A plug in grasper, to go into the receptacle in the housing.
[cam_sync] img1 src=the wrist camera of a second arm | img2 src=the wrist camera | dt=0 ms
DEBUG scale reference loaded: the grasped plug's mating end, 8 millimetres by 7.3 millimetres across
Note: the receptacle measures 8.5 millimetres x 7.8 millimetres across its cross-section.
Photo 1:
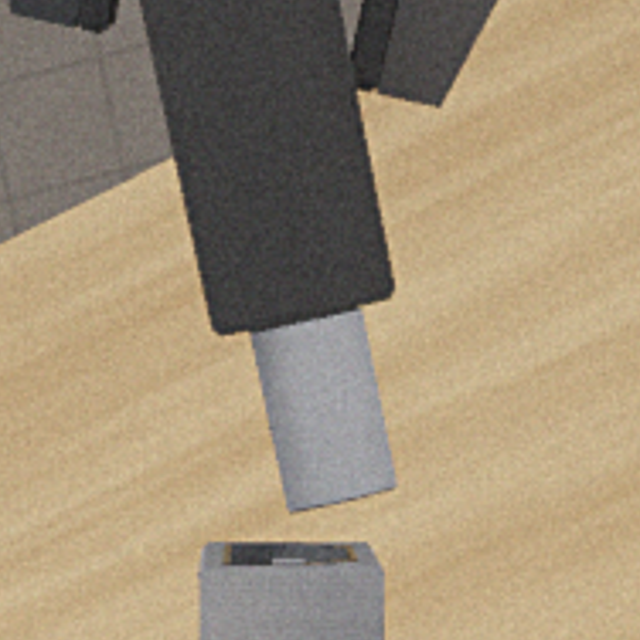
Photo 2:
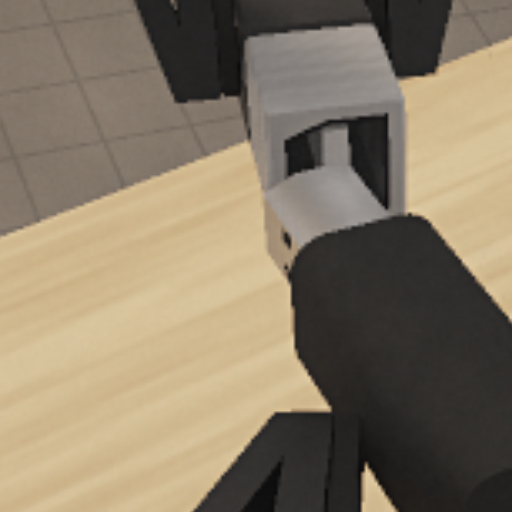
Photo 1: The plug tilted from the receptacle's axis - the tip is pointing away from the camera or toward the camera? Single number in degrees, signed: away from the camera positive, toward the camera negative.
1

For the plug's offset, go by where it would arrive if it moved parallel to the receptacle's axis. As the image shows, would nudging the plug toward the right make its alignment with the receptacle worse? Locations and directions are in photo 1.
Yes

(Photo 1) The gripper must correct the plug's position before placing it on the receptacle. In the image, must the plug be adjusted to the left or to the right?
To the left

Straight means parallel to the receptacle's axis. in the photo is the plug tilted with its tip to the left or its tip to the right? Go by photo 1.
right

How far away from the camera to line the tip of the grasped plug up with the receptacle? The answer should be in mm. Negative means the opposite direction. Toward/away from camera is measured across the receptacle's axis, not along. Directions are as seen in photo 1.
-1.6

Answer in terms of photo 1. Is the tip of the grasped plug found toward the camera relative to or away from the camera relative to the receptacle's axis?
Away

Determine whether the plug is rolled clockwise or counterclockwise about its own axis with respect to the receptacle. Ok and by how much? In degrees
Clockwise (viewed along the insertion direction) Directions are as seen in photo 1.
0°
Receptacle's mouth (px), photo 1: (289, 553)
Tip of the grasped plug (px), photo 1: (340, 495)
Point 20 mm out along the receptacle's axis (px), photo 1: (291, 244)
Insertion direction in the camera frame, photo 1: [0.00, 0.98, 0.21]
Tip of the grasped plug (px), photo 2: (305, 210)
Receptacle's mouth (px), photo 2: (338, 167)
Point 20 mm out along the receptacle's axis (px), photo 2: (383, 307)
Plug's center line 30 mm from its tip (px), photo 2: (462, 426)
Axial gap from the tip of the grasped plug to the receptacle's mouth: 3.7 mm
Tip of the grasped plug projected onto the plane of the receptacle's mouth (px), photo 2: (298, 186)
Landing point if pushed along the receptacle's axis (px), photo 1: (340, 550)

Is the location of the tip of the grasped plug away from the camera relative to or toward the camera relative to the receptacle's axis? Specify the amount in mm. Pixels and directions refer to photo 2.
Away, 0.7 mm

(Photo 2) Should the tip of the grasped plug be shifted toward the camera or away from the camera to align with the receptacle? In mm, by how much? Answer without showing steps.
Toward, 0.7 mm
